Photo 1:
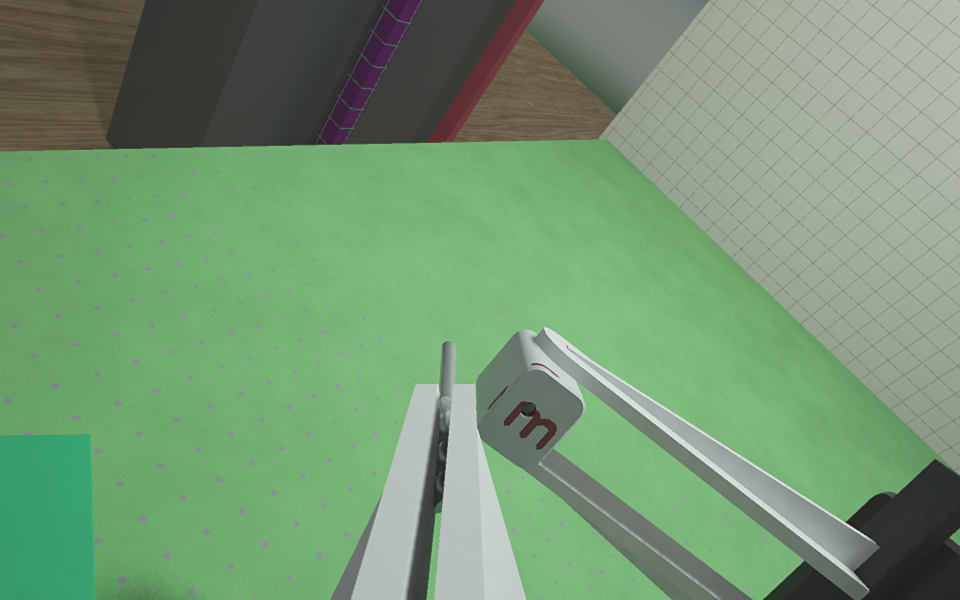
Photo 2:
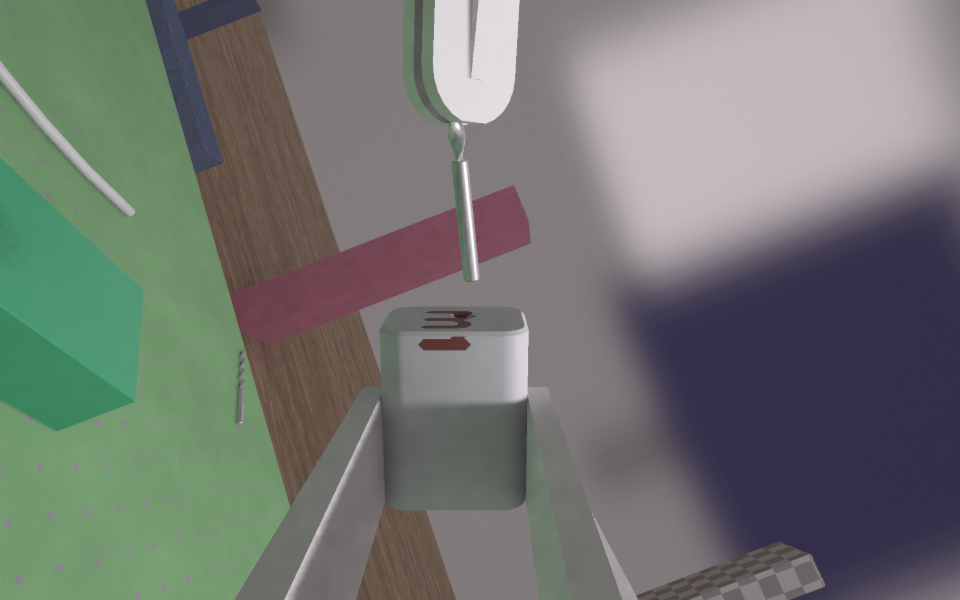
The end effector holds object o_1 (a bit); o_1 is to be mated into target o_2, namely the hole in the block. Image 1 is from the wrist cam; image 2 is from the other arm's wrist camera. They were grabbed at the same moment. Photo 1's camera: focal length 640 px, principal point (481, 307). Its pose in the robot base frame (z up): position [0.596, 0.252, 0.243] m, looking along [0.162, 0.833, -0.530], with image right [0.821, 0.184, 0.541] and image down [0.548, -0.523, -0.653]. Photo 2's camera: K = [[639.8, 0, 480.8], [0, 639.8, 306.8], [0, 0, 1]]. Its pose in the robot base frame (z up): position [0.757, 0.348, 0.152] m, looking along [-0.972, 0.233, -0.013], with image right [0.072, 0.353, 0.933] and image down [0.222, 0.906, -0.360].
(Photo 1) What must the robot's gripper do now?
Tilt the bit's rear end 8° nearer to the camera, pivoting on its leading end. Shift the bit 18 mm to the right and 19 mm further from the camera. Then slide it straight in.
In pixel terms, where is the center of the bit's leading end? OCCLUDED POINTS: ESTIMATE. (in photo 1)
(448, 346)
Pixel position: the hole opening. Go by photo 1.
(528, 410)
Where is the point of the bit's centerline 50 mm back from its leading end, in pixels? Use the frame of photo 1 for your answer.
(443, 476)
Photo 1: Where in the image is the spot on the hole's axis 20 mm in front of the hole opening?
(536, 447)
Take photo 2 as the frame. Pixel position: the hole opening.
(464, 315)
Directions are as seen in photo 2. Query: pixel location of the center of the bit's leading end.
(471, 280)
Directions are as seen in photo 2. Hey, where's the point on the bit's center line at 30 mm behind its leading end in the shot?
(457, 139)
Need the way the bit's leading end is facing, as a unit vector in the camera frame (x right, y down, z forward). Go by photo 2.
[0.10, 0.95, 0.31]
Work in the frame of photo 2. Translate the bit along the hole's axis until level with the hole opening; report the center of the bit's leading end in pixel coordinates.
(471, 287)
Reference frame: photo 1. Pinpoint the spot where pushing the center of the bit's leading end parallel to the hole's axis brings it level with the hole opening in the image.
(448, 344)
